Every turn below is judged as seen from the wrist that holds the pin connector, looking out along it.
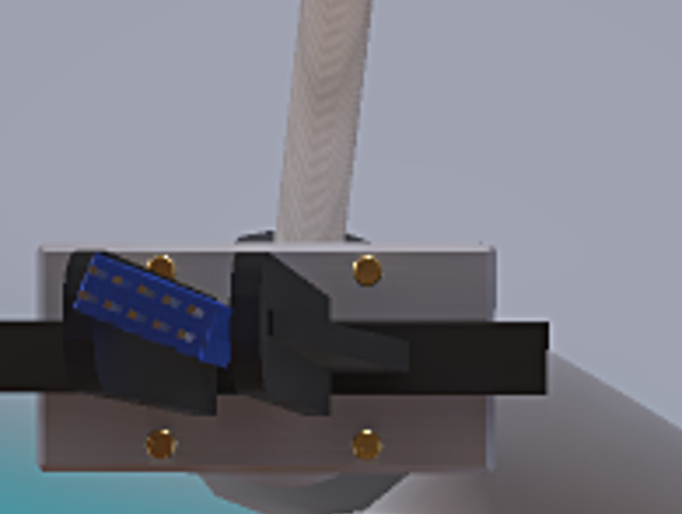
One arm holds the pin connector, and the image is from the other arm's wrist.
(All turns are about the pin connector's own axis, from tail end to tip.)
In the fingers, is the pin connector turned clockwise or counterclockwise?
counterclockwise
